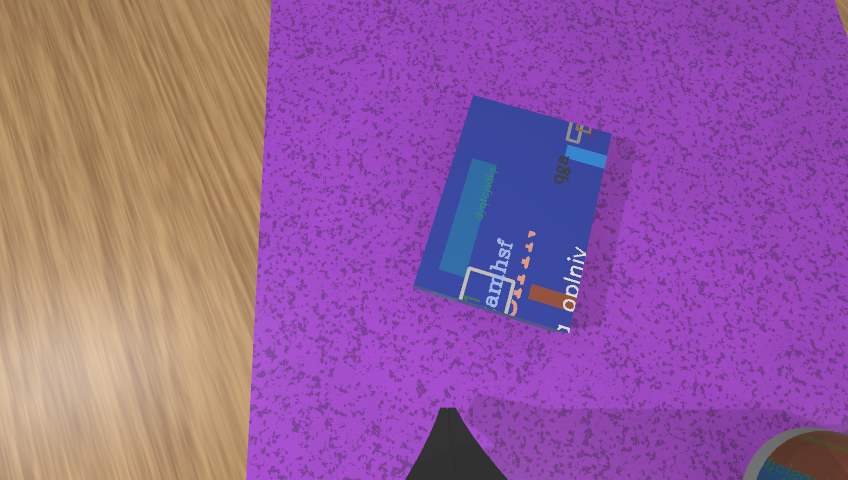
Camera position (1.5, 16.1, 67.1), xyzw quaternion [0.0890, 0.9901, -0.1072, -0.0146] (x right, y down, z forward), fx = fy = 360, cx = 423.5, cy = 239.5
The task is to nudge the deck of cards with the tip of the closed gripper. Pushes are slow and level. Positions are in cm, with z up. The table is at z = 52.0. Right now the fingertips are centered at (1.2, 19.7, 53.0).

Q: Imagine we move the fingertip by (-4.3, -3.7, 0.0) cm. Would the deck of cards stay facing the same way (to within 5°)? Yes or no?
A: No
